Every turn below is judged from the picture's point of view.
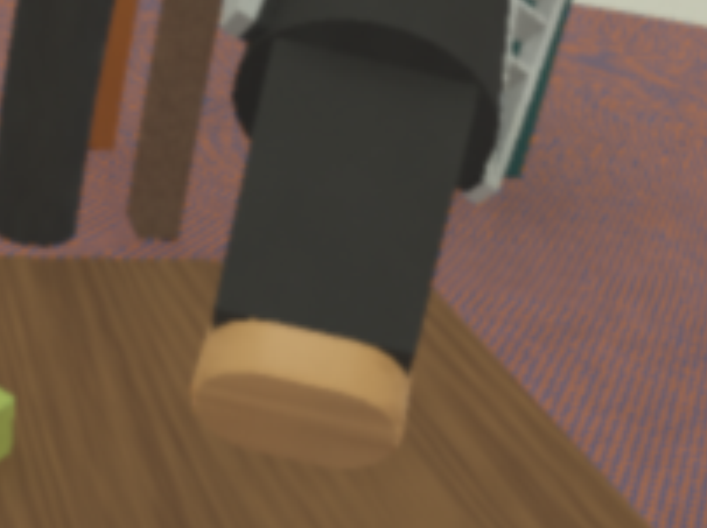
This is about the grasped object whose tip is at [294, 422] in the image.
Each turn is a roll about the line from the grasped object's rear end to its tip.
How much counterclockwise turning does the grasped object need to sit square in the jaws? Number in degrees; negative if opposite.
-28.6
